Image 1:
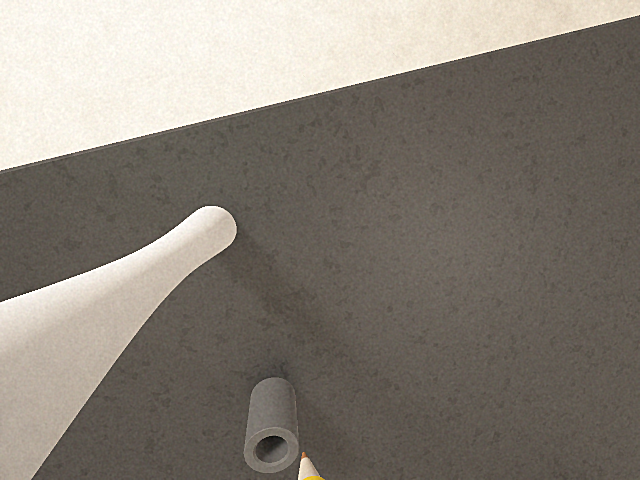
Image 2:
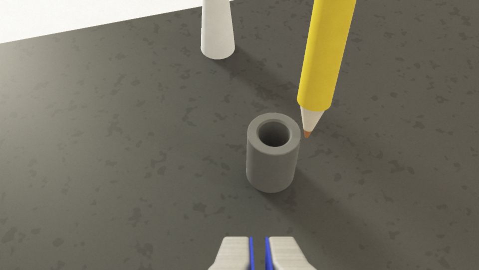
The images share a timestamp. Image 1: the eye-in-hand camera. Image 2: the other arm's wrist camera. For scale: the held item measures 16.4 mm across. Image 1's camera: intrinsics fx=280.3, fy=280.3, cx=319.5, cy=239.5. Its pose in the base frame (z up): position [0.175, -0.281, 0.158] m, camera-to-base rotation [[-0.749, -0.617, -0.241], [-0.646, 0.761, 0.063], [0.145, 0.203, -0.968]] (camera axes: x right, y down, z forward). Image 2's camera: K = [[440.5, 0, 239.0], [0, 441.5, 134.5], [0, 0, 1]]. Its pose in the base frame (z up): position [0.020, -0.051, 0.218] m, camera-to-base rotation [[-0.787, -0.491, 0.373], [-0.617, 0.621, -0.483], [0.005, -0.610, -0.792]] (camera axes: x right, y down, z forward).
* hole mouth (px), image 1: (271, 451)
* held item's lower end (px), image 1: (303, 453)
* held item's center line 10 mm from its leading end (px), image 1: (306, 469)
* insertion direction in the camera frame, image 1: [-0.14, -0.20, 0.97]
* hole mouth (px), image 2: (274, 132)
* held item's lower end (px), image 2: (306, 136)
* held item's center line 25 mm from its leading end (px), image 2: (314, 98)
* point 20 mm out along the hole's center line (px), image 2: (277, 107)
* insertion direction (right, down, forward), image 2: [-0.01, 0.61, 0.79]
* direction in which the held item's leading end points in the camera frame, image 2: [-0.05, 0.74, 0.67]
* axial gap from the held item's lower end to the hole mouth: 0.3 mm
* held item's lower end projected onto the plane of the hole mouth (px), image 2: (306, 137)
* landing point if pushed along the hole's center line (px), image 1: (303, 452)
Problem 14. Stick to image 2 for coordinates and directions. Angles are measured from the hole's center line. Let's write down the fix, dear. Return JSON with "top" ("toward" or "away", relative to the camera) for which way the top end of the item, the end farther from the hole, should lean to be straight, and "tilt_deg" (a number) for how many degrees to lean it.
{"top": "toward", "tilt_deg": 11}
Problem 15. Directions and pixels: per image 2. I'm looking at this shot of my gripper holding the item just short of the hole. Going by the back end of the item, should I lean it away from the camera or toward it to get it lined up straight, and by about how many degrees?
Toward the camera, 11°
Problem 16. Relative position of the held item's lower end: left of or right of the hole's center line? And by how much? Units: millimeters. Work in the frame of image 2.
16.7 mm right
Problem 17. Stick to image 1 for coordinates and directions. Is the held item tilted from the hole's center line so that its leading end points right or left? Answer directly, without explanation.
left
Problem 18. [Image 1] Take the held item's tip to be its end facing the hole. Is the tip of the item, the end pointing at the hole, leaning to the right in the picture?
No
